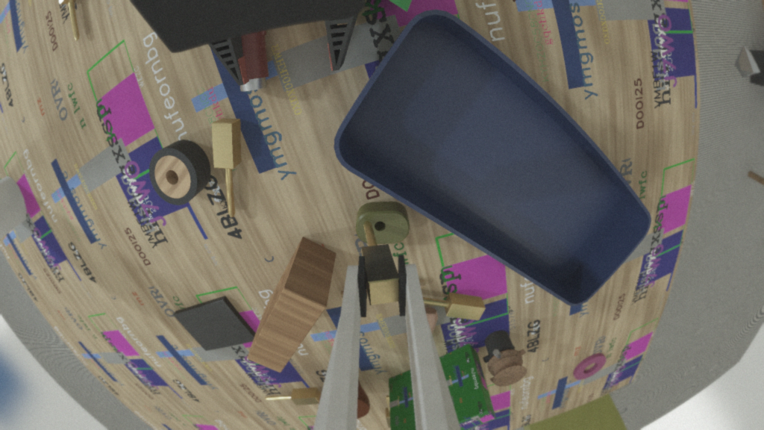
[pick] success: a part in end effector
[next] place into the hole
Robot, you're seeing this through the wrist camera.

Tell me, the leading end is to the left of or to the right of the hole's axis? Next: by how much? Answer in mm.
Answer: Left, 7.8 mm
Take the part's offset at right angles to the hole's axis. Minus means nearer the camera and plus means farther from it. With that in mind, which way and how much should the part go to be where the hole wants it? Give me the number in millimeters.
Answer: +3.3 mm
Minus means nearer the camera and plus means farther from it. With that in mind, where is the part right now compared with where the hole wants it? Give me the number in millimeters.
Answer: -3.3 mm
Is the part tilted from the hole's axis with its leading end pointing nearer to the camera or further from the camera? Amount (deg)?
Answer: 0 deg
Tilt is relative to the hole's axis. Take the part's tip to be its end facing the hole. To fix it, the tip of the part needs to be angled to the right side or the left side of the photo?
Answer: It needs to be angled to the right side.
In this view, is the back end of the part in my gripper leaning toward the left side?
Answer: No
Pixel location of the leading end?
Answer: (367, 222)
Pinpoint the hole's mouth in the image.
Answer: (380, 226)
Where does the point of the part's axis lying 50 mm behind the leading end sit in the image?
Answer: (379, 273)
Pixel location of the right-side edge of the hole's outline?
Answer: (385, 226)
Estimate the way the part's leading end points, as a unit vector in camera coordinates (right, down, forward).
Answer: [-0.16, -0.45, 0.88]
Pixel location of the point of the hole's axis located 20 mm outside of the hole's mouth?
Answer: (380, 243)
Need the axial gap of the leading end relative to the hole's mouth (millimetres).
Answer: 1.9 mm
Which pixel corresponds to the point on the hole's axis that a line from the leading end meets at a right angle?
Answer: (380, 227)
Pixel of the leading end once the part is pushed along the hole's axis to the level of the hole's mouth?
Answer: (367, 221)
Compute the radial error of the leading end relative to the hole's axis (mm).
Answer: 8.5 mm
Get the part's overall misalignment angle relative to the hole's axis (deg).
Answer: 8 deg
